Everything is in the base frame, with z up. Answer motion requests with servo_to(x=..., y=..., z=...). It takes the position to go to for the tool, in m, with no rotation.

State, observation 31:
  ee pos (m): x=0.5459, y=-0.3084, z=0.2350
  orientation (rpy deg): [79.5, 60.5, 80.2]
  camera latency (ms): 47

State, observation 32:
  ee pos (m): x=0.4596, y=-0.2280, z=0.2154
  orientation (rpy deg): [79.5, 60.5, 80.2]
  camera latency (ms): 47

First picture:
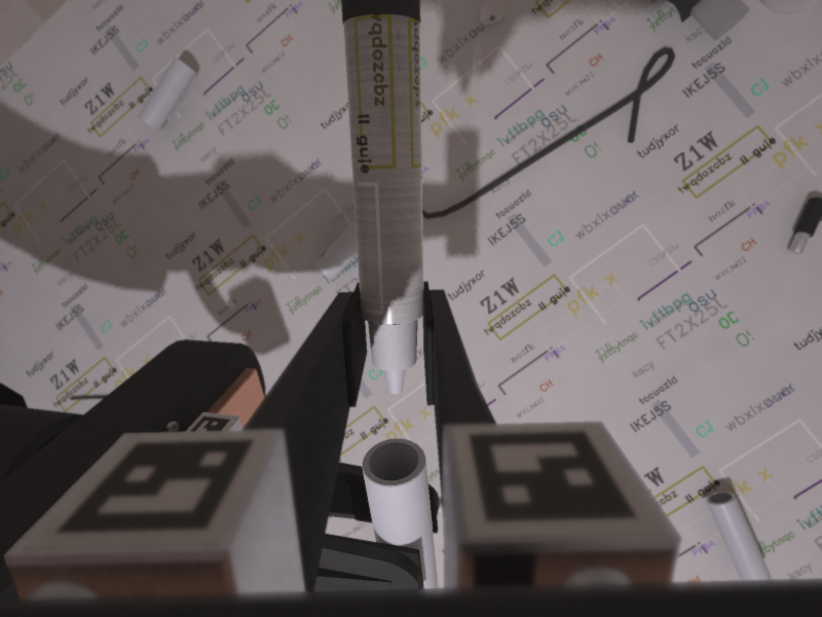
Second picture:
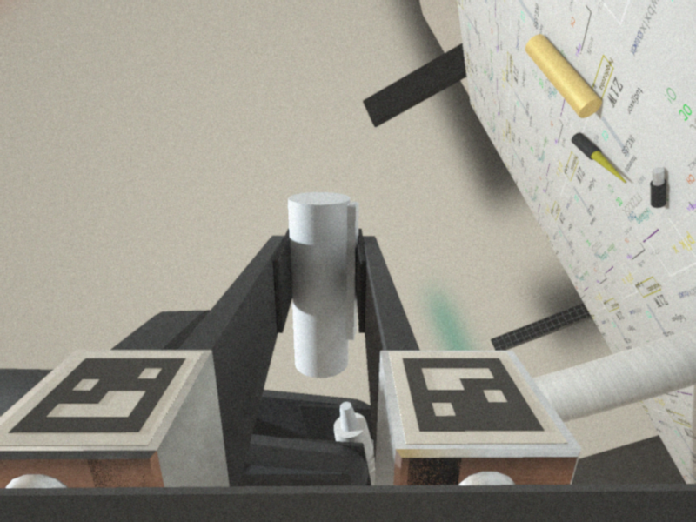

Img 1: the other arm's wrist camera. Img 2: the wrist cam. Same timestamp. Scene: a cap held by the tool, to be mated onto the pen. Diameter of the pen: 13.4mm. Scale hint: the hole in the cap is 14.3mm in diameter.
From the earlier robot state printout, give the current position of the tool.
x=0.4596, y=-0.2280, z=0.2154
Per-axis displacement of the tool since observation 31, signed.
x=-0.0863, y=0.0804, z=-0.0196
